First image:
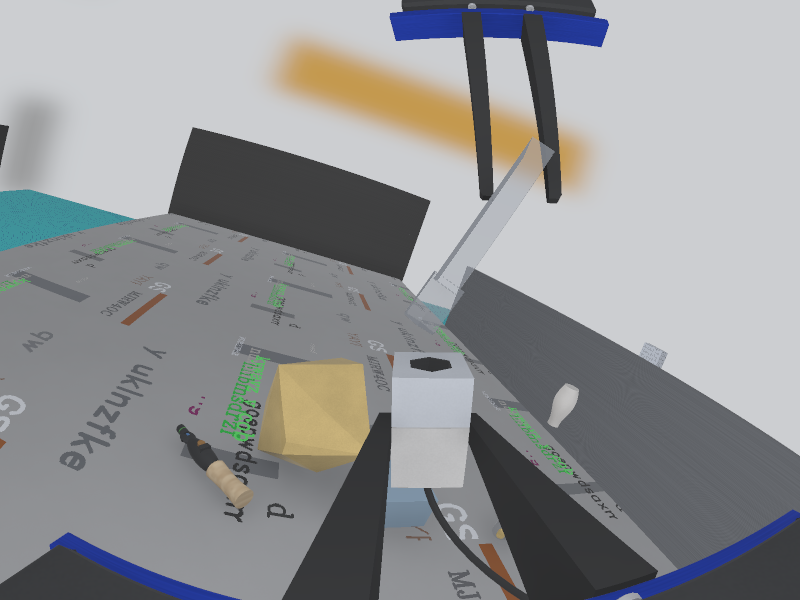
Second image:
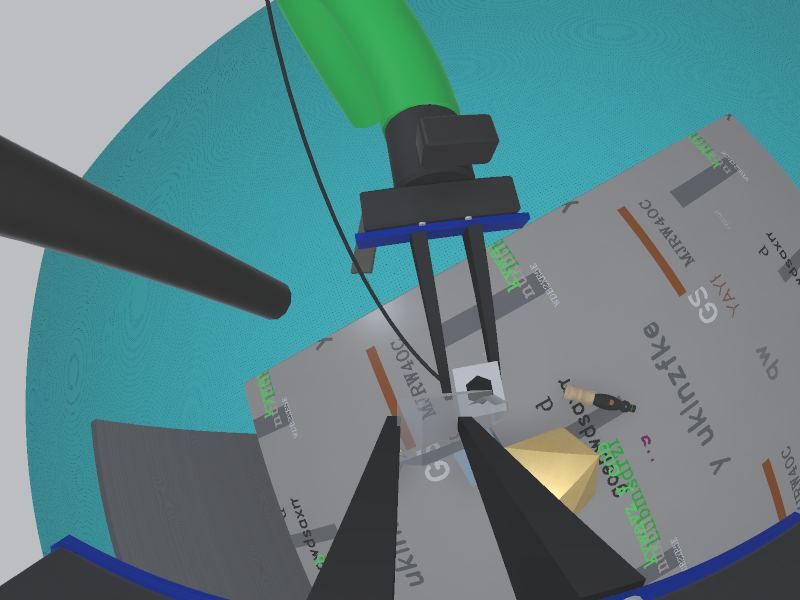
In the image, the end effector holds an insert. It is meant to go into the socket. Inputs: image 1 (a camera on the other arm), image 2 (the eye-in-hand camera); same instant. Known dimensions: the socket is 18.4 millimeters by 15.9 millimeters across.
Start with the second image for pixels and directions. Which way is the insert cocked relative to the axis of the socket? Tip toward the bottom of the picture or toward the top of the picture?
up
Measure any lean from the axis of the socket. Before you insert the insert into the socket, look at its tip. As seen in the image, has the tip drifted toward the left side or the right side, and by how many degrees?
The right side, 33 degrees
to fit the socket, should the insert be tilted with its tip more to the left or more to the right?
left
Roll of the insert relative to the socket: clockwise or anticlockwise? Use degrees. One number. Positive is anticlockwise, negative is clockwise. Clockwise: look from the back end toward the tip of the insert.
-11
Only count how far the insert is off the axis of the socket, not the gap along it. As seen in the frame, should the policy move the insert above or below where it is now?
Above
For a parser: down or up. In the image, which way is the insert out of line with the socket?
down
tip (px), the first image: (419, 323)
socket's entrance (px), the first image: (430, 363)
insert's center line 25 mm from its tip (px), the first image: (453, 276)
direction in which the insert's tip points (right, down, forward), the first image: [-0.58, 0.81, 0.11]
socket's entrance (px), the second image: (479, 389)
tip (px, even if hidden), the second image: (495, 409)
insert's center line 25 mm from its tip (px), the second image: (479, 413)
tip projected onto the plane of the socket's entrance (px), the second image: (490, 410)
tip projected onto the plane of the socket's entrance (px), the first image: (418, 353)
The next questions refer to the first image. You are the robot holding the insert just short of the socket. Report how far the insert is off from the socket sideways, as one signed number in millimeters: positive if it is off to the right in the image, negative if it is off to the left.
-5 mm
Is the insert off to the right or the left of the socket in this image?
The left
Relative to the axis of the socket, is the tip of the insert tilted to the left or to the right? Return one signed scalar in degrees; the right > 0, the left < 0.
-34
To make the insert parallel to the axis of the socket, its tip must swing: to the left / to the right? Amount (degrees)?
right, 34°
